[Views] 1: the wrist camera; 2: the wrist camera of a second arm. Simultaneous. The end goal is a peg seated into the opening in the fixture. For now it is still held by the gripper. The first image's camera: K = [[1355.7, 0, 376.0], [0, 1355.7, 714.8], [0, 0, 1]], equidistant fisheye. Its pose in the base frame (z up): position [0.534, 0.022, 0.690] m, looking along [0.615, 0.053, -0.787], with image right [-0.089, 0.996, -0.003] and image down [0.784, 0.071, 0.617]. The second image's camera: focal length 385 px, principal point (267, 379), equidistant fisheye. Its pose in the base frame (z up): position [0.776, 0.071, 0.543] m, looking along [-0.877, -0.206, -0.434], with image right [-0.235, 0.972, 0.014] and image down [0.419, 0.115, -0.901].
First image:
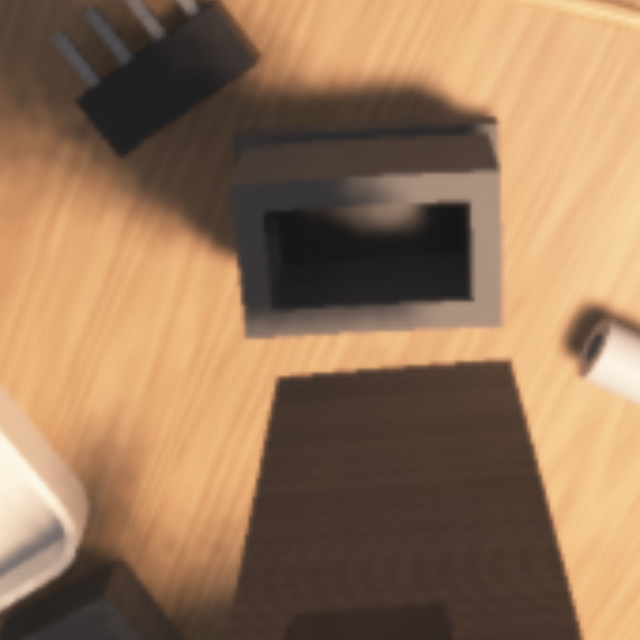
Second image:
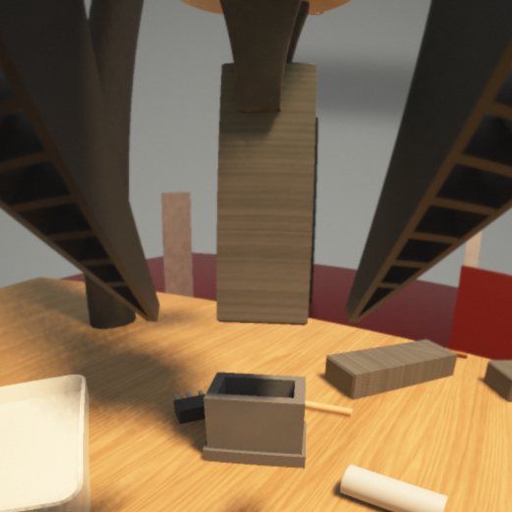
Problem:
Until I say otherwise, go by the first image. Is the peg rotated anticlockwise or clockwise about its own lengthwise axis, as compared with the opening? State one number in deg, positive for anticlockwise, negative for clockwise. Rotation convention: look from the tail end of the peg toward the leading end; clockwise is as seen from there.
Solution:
2

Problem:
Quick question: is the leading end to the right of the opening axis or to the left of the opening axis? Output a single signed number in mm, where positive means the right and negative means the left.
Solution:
4.7

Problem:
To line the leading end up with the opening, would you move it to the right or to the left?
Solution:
Left

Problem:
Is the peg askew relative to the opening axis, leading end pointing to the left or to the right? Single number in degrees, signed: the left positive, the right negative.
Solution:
0

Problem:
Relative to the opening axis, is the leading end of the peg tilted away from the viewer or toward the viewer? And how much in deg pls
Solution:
4° away

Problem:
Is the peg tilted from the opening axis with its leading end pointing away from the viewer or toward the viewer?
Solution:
Away

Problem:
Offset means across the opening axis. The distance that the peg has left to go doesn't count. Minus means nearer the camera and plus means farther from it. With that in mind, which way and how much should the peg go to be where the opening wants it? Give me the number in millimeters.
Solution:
-14.1 mm
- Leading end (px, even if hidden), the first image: (398, 419)
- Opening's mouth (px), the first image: (369, 256)
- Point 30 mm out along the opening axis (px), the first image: (368, 316)
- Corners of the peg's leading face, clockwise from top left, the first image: (286, 380), (502, 364), (507, 458), (297, 474)
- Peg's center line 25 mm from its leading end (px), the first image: (400, 484)
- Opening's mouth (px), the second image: (257, 386)
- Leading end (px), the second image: (263, 319)
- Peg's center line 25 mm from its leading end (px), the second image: (264, 259)
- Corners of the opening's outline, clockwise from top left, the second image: (224, 376), (295, 380), (294, 398), (217, 393)
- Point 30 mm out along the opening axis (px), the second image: (257, 328)
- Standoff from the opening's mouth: 39.0 mm
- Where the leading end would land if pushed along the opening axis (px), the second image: (262, 401)
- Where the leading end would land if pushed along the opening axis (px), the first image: (395, 328)
